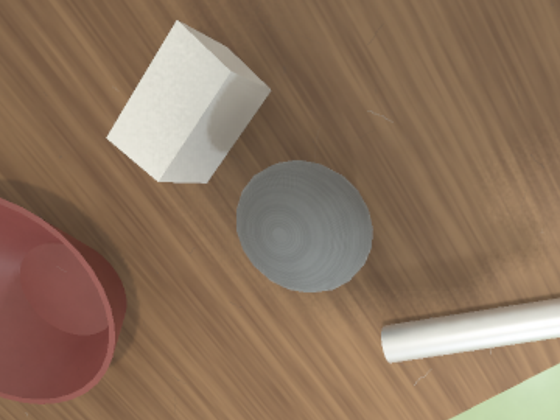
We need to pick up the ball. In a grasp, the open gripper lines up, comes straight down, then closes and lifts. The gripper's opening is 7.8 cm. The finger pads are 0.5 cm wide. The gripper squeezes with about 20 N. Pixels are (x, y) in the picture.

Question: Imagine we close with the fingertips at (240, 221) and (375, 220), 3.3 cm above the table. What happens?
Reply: It's held firmly, and lifts cleanly.
